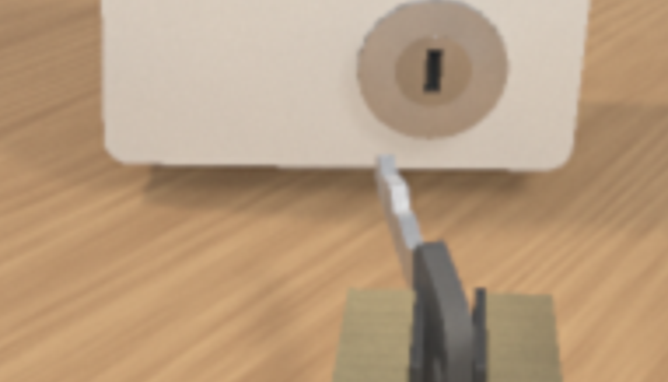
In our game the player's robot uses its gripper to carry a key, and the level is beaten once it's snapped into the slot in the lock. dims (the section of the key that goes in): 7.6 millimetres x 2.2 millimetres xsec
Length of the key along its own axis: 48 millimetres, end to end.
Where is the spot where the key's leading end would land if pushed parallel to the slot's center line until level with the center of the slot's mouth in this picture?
x=376, y=72

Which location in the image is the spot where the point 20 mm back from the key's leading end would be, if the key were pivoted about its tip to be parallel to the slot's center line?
x=388, y=238

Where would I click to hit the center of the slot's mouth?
x=433, y=71

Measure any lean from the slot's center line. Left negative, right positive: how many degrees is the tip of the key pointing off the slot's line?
-8°

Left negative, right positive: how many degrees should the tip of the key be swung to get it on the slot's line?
8°

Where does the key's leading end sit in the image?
x=382, y=161

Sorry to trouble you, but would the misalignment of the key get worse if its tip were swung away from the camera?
No

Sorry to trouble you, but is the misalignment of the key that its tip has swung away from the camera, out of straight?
No

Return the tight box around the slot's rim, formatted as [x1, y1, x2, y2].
[423, 49, 443, 93]

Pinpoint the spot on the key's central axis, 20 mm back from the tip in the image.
x=409, y=242

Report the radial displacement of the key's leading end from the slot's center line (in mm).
10.0
